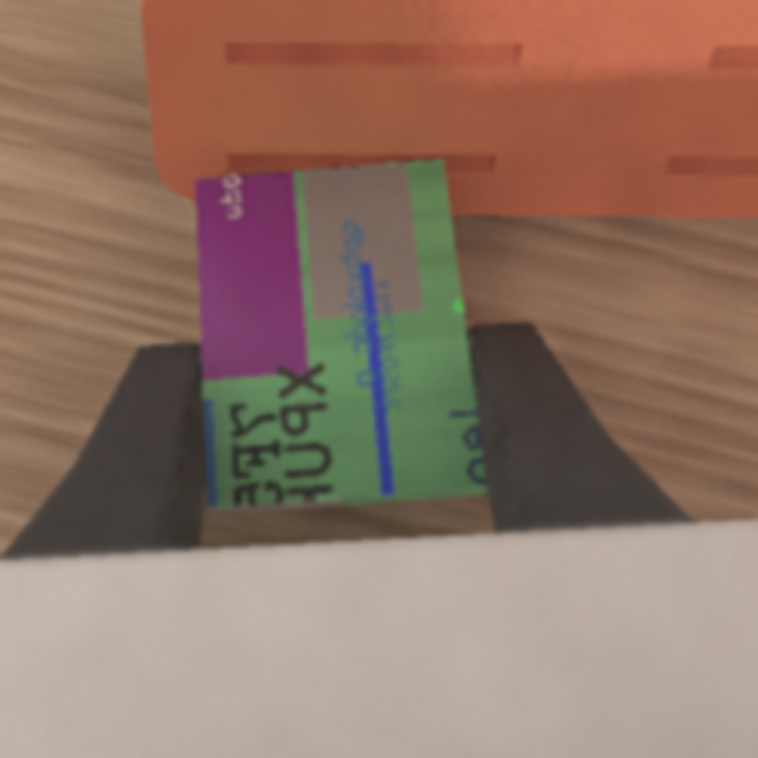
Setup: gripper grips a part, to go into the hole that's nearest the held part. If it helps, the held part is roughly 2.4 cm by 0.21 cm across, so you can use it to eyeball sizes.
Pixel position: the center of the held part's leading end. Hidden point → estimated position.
(318, 173)

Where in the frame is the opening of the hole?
(360, 163)

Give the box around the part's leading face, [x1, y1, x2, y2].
[194, 157, 442, 188]

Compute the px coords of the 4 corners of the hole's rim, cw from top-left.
(227, 153), (496, 155), (491, 173), (228, 171)

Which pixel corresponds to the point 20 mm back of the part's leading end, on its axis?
(335, 369)

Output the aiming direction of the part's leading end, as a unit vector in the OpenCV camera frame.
[-0.04, -0.81, 0.58]

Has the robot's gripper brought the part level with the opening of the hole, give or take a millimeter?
yes

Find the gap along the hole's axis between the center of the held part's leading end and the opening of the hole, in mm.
1

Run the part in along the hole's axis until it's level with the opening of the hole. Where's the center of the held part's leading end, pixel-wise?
(318, 165)

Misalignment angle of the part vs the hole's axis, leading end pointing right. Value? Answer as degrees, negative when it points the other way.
-4

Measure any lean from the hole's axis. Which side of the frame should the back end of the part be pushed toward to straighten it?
Left

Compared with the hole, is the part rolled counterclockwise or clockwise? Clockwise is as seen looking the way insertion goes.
counterclockwise

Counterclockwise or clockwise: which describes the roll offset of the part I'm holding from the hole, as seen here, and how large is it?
Counterclockwise, 4°.

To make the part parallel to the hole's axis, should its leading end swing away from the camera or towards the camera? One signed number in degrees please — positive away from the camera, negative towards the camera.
-1

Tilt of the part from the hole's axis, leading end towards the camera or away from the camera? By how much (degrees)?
1° away
